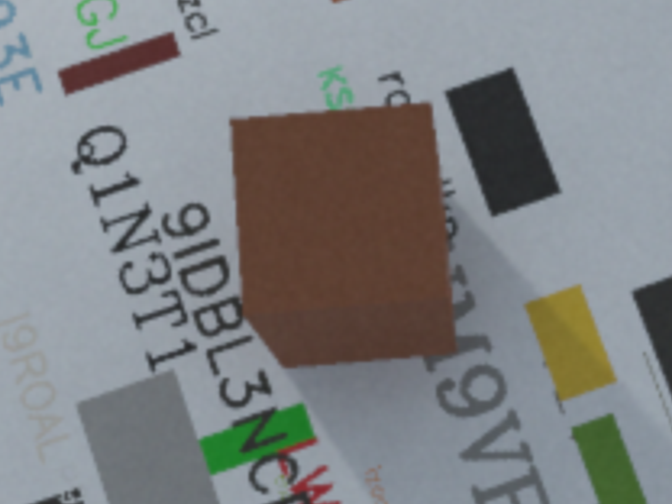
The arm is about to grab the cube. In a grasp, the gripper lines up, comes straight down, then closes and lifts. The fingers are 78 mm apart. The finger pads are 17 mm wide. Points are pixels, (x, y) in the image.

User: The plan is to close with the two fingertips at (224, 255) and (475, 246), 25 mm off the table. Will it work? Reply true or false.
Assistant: true
